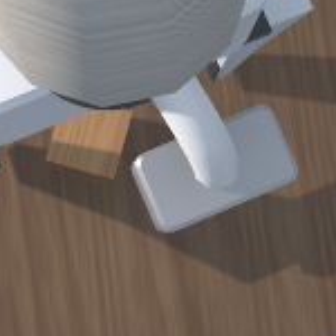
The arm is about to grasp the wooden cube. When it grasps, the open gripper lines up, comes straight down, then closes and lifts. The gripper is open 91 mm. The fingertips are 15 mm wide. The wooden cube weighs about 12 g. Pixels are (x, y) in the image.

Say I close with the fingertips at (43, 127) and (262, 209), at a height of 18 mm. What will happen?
It's held firmly, and lifts cleanly.
